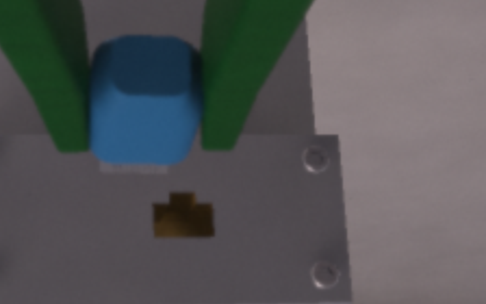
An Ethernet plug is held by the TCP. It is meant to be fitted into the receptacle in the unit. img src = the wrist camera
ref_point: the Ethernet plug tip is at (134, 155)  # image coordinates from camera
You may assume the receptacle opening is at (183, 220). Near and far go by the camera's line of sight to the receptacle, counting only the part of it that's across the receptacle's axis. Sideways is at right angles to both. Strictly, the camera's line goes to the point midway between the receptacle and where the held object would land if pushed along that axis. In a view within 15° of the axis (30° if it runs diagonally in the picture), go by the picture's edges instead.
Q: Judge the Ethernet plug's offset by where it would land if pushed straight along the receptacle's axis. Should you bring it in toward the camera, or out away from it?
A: In toward the camera

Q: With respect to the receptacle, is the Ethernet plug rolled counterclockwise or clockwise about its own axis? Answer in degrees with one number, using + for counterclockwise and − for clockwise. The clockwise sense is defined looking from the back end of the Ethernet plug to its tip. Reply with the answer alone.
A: -1.8
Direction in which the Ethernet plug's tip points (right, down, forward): [-0.12, 0.26, 0.96]
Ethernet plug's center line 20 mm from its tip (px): (142, 113)

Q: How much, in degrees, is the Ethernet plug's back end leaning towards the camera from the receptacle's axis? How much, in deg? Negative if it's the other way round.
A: -0.7
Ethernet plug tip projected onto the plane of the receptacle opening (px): (124, 188)
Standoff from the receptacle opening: 20.8 mm

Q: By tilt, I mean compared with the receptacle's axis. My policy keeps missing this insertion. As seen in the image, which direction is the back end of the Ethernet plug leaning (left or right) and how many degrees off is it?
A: Left, 2.1 degrees

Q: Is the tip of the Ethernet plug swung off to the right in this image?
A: Yes.
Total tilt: 2.2°
